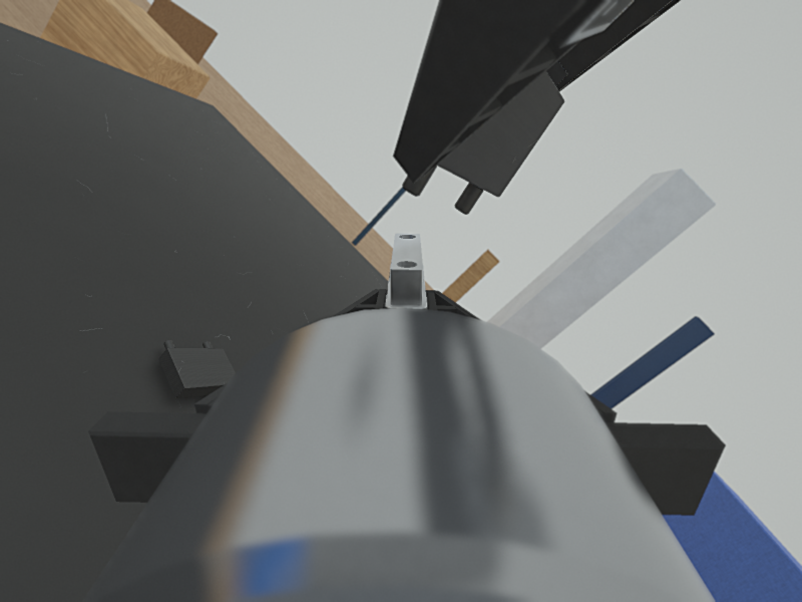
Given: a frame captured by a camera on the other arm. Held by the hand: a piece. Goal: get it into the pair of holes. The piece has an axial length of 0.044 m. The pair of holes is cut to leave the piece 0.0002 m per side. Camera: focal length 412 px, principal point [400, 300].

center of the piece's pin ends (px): [437, 202]
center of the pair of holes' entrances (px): [407, 249]
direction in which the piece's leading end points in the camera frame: [-0.51, 0.78, 0.36]
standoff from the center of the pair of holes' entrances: 15.2 mm
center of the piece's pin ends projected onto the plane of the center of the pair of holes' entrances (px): [435, 250]
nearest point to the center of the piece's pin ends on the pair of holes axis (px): [408, 201]

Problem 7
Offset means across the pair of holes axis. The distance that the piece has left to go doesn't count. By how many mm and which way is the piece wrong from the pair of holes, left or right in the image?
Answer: 9.1 mm right

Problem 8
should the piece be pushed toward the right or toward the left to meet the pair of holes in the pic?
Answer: toward the left

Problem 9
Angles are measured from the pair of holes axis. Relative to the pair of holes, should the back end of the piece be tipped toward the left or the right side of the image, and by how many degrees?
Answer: Toward the left side, 30 degrees

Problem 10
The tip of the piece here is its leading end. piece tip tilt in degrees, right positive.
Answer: -30

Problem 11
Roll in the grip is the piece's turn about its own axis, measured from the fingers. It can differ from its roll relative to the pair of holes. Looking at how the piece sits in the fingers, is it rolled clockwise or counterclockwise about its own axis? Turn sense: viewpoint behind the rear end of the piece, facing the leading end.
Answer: clockwise

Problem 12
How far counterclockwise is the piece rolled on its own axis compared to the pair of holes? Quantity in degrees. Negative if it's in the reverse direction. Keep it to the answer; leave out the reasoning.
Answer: -40
